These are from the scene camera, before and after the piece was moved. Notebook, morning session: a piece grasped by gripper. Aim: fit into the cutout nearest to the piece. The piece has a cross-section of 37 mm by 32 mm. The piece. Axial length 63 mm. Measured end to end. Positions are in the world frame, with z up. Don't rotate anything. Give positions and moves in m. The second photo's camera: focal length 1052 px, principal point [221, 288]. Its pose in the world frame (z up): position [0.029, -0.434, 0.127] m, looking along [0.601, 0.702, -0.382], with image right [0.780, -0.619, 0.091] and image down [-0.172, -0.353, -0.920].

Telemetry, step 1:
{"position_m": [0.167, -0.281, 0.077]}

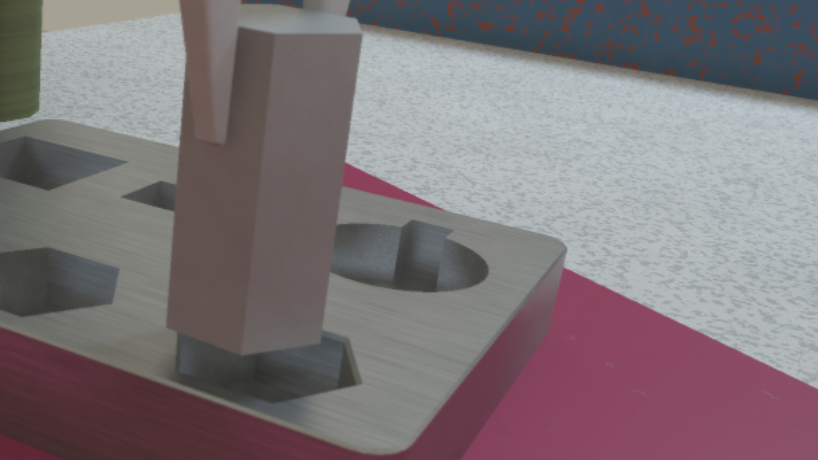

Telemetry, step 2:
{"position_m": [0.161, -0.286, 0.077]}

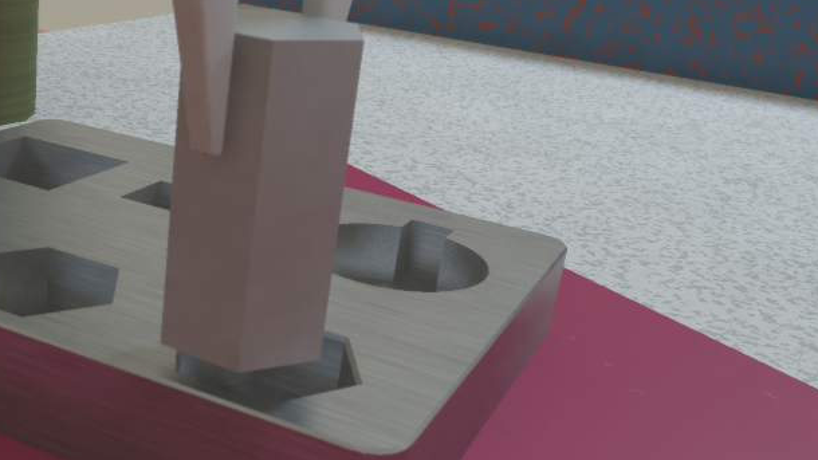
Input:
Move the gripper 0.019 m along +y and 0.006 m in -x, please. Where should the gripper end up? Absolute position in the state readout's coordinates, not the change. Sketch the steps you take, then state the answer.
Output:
Now at [0.161, -0.286, 0.077]
Move by [-0.006, 0.019, 0.000]
x: 0.161 - 0.006 = 0.155
y: -0.286 + 0.019 = -0.267
z: 0.077 + 0.000 = 0.077
Answer: [0.155, -0.267, 0.077]
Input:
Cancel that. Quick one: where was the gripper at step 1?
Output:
[0.167, -0.281, 0.077]
